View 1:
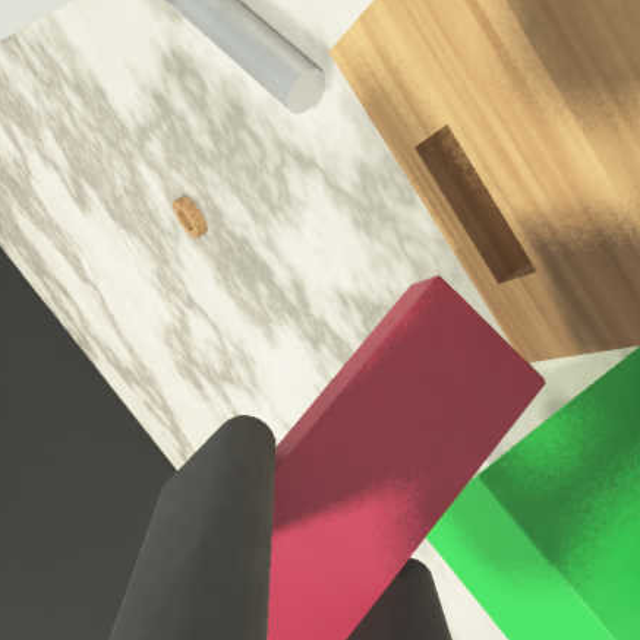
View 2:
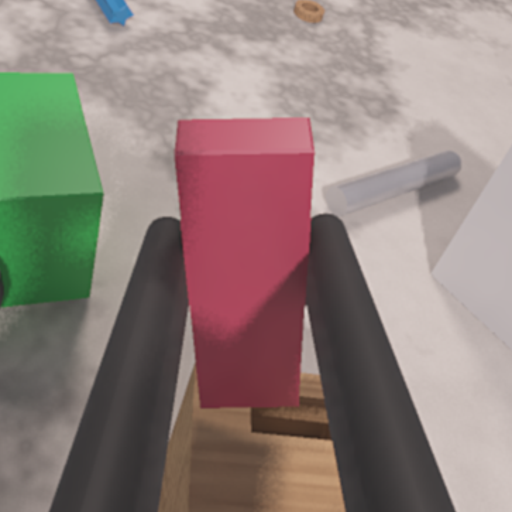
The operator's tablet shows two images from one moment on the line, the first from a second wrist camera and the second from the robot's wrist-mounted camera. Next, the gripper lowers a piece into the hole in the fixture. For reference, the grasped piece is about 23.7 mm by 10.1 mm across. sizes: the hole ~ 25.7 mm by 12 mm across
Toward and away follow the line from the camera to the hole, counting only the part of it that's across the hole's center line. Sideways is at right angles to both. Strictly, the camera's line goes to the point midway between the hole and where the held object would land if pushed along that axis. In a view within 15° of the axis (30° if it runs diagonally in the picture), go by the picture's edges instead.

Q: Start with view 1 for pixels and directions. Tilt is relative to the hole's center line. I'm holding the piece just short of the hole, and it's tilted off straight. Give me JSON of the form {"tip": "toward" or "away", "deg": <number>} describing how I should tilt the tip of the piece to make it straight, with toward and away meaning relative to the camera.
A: {"tip": "away", "deg": 4}

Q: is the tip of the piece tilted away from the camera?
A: no

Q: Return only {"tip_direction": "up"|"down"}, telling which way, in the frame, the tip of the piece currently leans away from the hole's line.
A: {"tip_direction": "up"}

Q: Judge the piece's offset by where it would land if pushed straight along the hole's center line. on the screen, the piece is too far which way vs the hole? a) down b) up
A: a

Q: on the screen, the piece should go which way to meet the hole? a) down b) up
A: b

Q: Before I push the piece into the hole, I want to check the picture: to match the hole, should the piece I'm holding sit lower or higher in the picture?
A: higher
